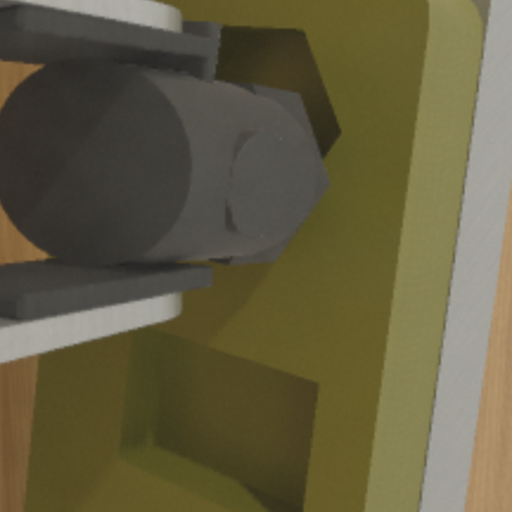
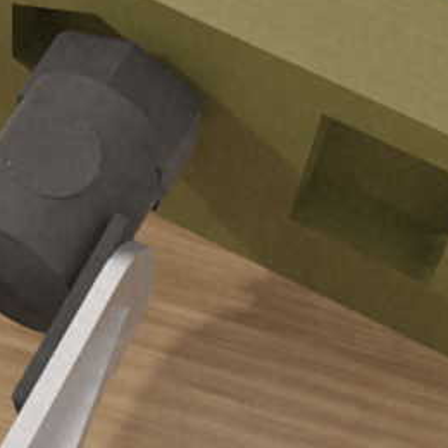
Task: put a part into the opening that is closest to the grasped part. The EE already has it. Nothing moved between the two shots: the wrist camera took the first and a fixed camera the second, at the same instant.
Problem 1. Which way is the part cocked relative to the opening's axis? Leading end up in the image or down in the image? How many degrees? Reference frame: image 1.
down, 2.5 degrees

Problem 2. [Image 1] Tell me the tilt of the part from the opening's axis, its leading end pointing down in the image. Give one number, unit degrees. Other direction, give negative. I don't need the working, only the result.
2.5

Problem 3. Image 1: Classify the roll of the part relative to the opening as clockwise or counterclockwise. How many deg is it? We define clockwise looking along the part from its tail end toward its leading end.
counterclockwise, 0.1 degrees

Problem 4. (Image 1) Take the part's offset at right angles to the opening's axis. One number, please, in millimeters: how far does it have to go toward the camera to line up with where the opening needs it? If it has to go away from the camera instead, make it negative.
-2.0 mm

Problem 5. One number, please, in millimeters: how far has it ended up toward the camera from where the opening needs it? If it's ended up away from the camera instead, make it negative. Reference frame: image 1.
+2.0 mm

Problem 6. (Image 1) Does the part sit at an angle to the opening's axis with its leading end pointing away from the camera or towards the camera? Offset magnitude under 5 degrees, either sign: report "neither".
neither

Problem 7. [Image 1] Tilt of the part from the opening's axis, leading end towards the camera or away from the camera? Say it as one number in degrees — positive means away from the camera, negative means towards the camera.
-0.9
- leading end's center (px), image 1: [252, 171]
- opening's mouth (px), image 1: [245, 120]
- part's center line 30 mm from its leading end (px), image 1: [90, 161]
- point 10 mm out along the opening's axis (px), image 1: [200, 117]
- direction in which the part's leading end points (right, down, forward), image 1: [0.63, 0.04, 0.77]
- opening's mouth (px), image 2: [91, 68]
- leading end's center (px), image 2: [131, 85]
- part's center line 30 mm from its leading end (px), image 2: [13, 268]
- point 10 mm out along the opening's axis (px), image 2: [56, 126]
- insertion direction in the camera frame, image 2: [0.47, -0.77, 0.44]
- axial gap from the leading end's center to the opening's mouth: 1.2 mm
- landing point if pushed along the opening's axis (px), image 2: [135, 78]
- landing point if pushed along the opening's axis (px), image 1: [257, 171]

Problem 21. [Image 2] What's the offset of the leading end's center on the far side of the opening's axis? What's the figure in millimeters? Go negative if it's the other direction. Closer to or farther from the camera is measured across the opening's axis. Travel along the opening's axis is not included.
-4.0
